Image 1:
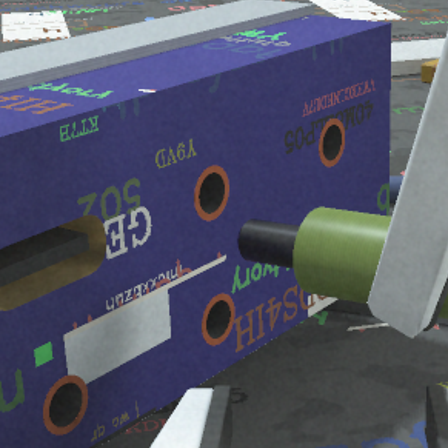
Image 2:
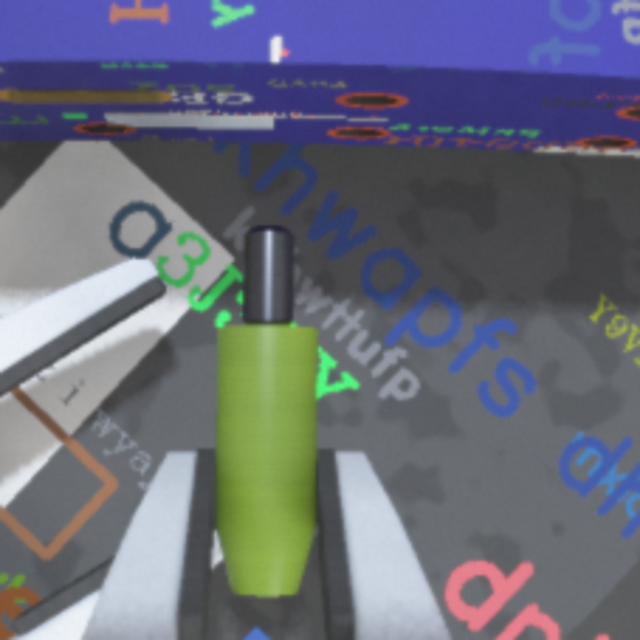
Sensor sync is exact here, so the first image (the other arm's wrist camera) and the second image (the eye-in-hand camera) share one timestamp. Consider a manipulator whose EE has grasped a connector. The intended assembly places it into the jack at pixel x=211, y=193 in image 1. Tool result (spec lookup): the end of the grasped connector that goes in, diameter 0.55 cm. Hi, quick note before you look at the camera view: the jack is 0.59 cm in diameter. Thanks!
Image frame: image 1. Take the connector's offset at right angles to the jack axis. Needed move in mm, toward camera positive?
-9.7 mm
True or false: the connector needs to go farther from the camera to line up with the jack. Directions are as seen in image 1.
True
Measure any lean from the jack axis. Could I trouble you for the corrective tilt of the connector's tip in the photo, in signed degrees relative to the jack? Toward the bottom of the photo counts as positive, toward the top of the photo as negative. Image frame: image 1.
-3°
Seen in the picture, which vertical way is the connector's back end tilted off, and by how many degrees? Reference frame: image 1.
Up, 3°
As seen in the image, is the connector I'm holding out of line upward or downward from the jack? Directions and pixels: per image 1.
downward
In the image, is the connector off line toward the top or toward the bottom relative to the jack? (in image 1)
Toward the bottom
